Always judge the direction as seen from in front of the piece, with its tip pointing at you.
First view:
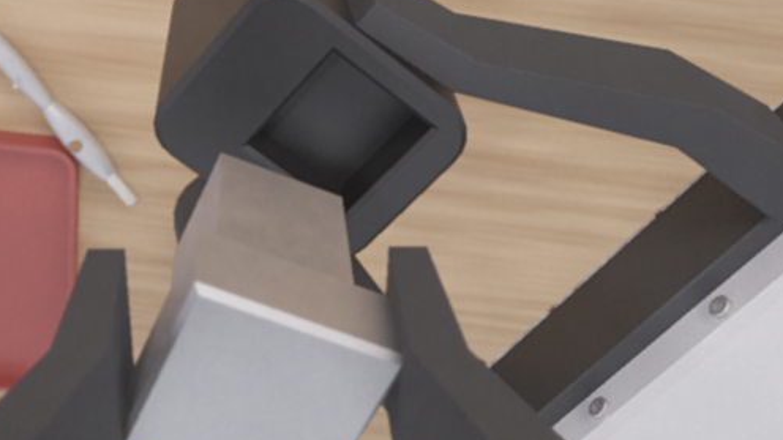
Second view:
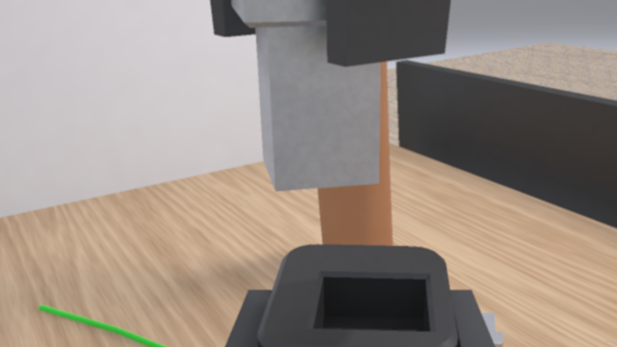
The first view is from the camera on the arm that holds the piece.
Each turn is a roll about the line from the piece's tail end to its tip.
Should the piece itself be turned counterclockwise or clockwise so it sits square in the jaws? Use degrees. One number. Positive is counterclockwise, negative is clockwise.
-24
